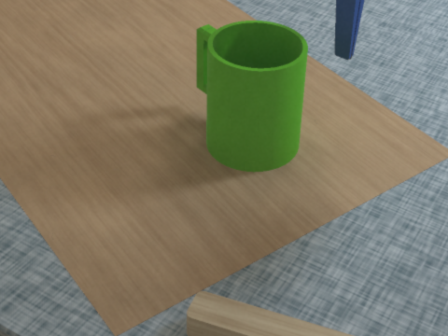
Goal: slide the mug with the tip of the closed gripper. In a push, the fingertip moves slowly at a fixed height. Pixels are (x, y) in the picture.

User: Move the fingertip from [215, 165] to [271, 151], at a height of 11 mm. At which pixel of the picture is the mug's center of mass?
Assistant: [249, 97]

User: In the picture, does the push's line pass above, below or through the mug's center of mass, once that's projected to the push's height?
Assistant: Below it

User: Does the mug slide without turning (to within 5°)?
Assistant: No
